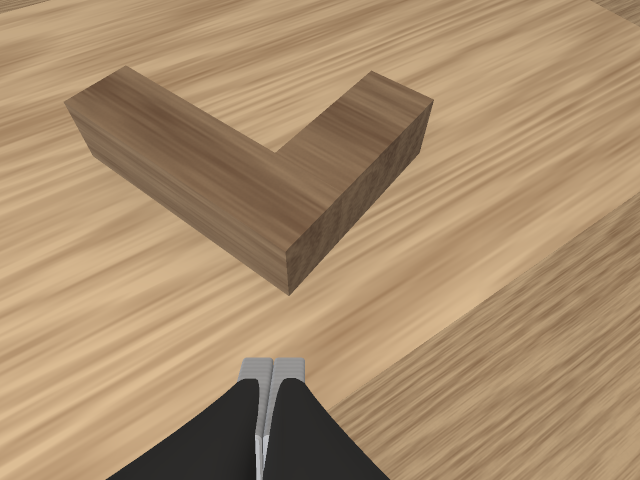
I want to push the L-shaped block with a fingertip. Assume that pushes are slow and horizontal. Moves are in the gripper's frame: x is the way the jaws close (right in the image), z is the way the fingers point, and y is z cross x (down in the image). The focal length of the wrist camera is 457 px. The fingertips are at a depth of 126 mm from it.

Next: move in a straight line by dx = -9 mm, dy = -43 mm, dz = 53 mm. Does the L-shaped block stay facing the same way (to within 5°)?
No

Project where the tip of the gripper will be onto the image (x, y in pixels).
(259, 192)
